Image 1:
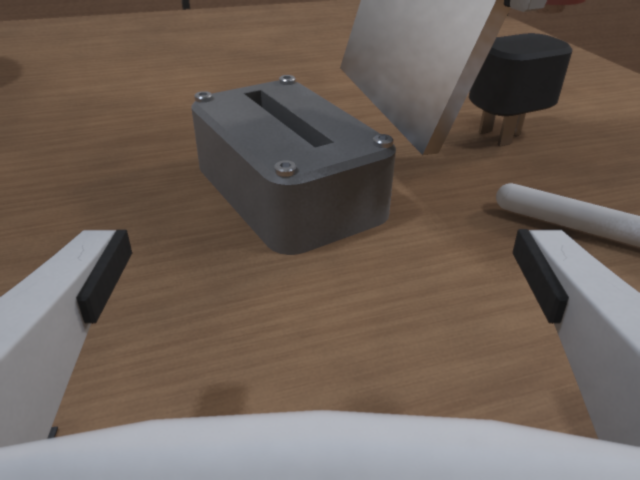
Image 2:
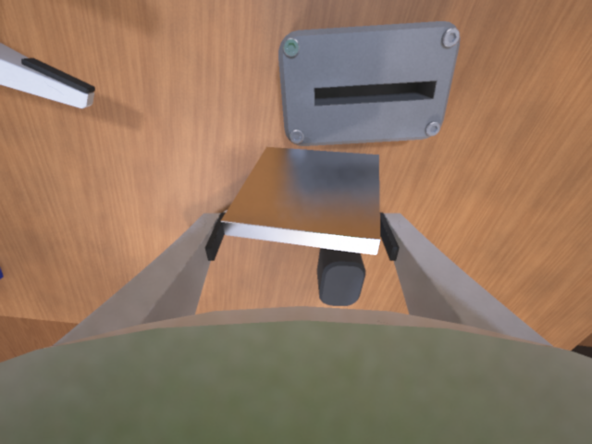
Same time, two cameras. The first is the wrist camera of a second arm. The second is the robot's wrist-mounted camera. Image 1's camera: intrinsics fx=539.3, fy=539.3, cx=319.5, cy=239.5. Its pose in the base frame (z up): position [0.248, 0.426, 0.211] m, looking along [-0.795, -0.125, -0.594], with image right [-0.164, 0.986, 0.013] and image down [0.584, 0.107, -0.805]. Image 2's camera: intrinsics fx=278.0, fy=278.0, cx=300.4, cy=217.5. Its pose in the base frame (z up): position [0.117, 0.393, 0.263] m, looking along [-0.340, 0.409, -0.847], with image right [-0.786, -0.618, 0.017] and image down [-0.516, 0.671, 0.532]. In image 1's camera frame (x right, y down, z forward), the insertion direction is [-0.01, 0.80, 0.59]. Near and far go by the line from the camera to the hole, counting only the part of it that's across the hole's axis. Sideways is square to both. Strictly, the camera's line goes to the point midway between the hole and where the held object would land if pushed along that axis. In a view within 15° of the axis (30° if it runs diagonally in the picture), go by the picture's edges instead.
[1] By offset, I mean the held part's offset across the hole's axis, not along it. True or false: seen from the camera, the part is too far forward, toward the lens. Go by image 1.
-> True

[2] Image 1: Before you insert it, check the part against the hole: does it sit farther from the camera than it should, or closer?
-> Closer

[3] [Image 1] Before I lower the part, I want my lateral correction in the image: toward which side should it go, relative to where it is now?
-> The left.

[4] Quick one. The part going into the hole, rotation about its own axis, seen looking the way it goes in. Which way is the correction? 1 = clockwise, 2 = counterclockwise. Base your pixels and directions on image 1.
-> 2

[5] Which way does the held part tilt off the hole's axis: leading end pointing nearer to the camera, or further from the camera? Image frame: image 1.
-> further

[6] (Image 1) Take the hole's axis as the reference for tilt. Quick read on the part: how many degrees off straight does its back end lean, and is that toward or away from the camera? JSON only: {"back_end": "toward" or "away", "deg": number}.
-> {"back_end": "toward", "deg": 6}

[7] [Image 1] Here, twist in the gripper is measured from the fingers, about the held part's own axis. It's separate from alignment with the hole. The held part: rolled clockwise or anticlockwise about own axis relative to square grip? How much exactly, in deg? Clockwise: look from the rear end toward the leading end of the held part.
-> 2 degrees anticlockwise

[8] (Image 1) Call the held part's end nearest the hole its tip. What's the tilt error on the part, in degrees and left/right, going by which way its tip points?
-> 15° left

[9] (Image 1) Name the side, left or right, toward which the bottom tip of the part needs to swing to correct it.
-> right
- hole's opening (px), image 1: (285,115)
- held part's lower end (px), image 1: (385,108)
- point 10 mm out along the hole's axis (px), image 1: (284,86)
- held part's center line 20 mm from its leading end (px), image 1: (408,50)
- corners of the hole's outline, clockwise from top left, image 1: (243,93), (260,89), (334,141), (315,147)
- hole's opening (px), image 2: (374,93)
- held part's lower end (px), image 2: (320,156)
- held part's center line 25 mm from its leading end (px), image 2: (311,188)
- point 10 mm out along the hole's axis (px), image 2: (380,97)
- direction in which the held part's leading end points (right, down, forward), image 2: [0.20, -0.65, 0.73]
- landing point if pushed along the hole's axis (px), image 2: (319,152)
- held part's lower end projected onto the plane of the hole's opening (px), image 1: (383,125)

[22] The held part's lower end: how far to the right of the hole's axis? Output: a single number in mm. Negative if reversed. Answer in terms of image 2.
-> -32.8

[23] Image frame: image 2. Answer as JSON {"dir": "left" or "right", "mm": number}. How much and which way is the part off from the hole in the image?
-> {"dir": "left", "mm": 32.8}
